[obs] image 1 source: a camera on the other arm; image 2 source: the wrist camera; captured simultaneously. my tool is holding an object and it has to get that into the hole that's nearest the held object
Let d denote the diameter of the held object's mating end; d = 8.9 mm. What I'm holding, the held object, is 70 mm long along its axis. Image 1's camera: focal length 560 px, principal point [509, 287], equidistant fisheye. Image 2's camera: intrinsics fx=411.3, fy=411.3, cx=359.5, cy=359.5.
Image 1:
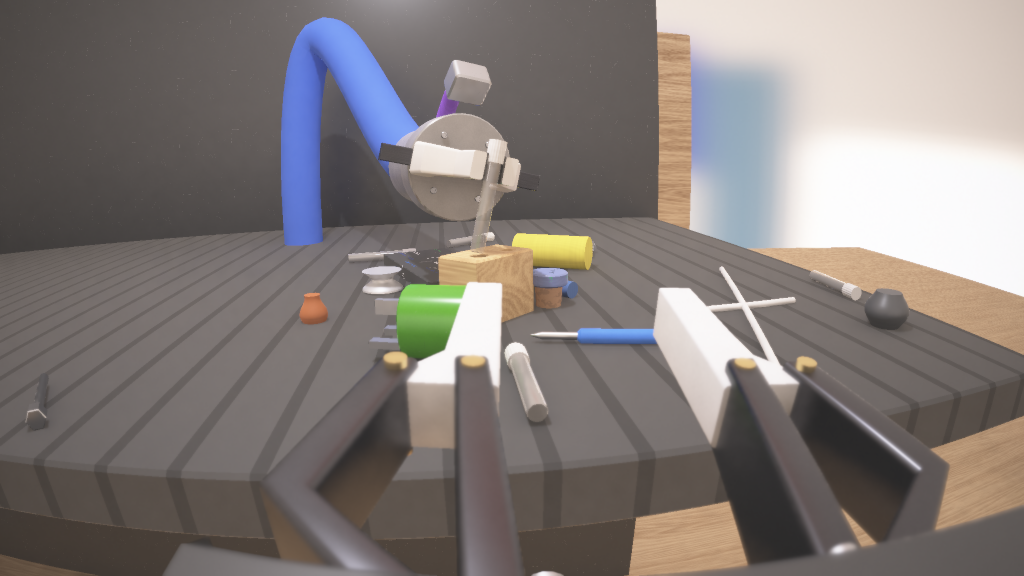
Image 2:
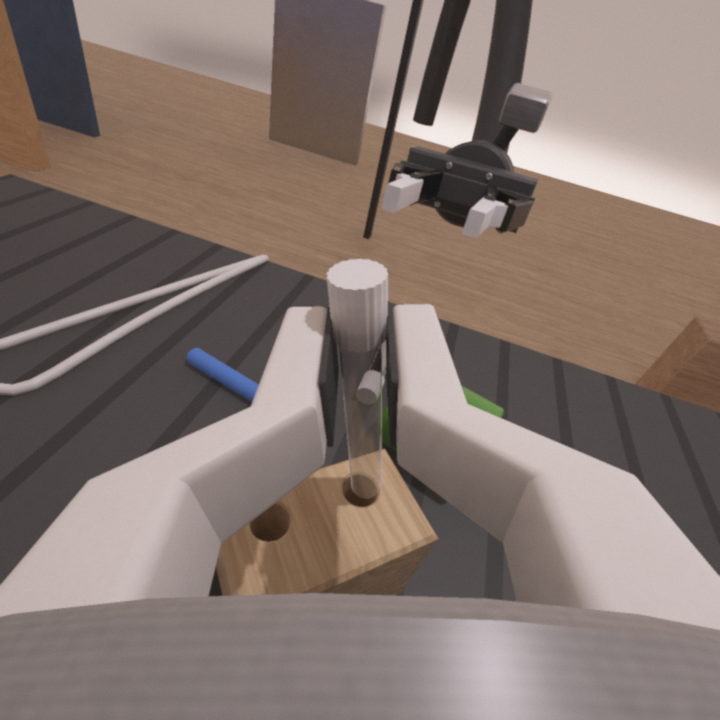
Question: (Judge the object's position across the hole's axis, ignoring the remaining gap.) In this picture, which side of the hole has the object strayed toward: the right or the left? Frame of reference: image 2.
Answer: It has strayed toward the right.
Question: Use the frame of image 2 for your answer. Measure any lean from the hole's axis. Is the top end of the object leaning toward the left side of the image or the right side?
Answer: Left side
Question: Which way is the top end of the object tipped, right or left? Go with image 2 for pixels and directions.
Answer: It's tipped left.
